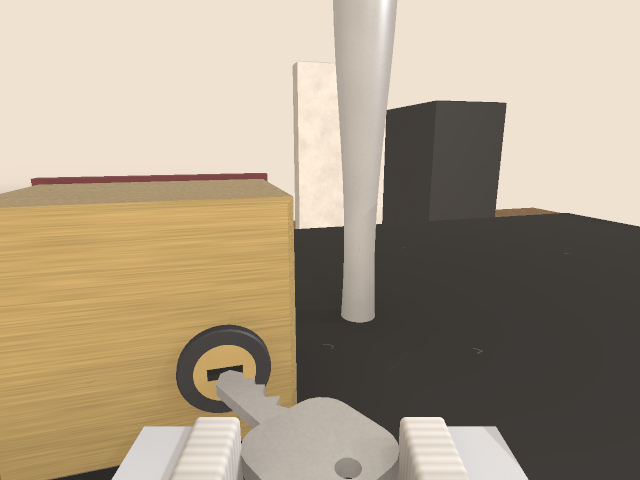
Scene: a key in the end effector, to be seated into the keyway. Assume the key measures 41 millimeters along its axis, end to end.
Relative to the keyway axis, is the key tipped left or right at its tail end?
Right

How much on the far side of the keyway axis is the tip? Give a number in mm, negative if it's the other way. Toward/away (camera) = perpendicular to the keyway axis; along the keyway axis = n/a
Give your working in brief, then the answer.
Tip at (225,377), keyway at (225,373)
Gap along the axis ≈ 1.8 mm
Pushed straight in, it lands at (225,372)
Its miss has a component of 0.3 px to the near side
Scale that way ≈ 4.07 px/mm
Offset = 0.3 / 4.07 = 0.1 mm
=> -0.1

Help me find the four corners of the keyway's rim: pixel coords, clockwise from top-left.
(206,370), (242,364), (243,375), (207,381)

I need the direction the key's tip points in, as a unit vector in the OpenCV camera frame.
[-0.67, -0.15, 0.73]

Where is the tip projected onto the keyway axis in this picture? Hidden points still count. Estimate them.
(225,377)
